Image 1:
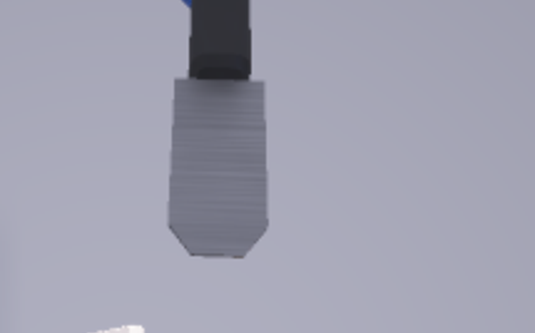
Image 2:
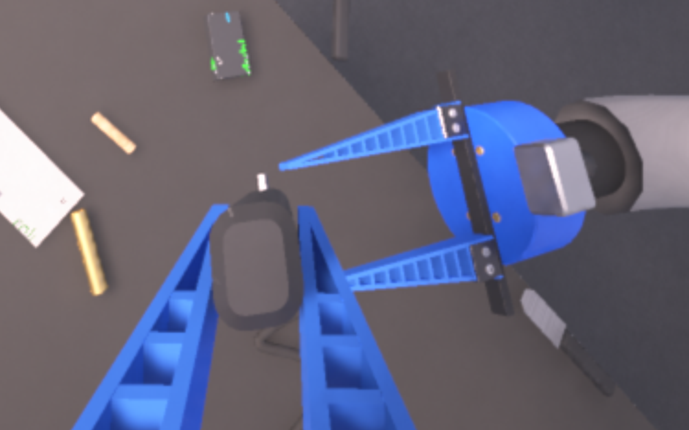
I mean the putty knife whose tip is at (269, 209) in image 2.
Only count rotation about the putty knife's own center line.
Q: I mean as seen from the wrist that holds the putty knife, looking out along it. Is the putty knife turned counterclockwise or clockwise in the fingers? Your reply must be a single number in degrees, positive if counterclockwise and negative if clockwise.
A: +8.6

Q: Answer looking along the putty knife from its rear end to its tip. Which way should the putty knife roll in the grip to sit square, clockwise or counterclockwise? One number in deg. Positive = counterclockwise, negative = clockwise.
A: -8.6
